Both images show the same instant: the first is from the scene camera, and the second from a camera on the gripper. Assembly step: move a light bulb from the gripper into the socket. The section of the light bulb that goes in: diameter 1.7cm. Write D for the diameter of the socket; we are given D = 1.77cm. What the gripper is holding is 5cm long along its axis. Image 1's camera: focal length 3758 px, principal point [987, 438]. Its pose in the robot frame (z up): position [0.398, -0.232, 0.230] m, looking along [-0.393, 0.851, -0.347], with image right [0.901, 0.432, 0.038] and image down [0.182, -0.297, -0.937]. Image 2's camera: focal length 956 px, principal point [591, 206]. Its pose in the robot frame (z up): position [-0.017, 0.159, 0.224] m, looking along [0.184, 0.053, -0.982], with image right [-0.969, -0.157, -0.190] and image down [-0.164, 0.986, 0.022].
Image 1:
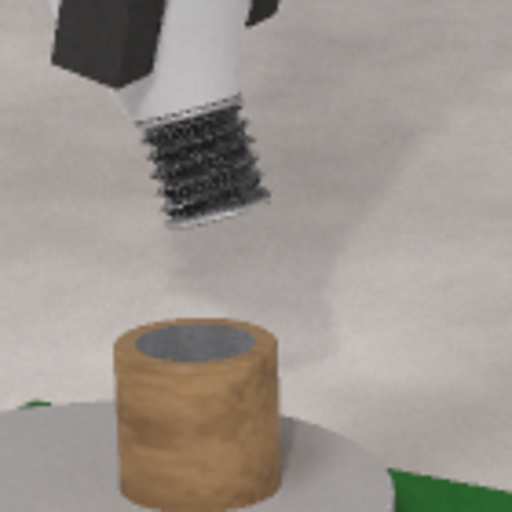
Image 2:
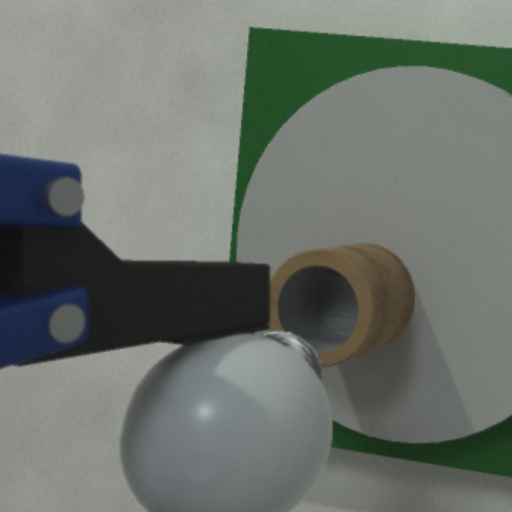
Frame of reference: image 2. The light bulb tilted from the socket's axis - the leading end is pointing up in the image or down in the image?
up

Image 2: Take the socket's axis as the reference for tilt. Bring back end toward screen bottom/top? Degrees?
Toward screen top, 8°

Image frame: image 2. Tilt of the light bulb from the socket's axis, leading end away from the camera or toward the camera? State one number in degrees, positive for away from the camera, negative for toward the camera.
16

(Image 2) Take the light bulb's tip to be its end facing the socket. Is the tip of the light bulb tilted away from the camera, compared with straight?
Yes
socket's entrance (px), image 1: [195, 342]
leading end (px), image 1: [219, 215]
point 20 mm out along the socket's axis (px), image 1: [190, 213]
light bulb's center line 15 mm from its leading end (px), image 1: [190, 119]
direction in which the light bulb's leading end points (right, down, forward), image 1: [0.24, 0.95, 0.21]
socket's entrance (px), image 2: [317, 308]
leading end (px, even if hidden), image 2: [278, 374]
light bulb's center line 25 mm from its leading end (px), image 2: [246, 412]
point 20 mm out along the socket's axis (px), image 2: [265, 322]
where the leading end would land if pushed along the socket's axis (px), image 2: [320, 358]
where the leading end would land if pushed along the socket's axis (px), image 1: [223, 322]

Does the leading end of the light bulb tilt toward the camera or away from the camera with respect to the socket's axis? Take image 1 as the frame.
toward
